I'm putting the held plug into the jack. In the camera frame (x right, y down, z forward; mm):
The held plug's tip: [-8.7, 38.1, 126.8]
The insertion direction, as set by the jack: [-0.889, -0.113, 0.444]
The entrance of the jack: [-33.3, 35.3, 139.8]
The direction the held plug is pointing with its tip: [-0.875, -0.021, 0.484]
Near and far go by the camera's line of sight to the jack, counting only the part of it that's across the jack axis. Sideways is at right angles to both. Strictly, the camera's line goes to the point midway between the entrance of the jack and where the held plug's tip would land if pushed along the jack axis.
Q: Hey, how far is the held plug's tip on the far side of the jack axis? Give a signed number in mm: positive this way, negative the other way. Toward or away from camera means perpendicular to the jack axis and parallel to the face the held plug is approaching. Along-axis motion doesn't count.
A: -0.7

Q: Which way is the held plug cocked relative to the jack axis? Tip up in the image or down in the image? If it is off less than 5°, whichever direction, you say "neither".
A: neither

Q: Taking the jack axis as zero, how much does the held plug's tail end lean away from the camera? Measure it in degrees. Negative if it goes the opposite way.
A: -4
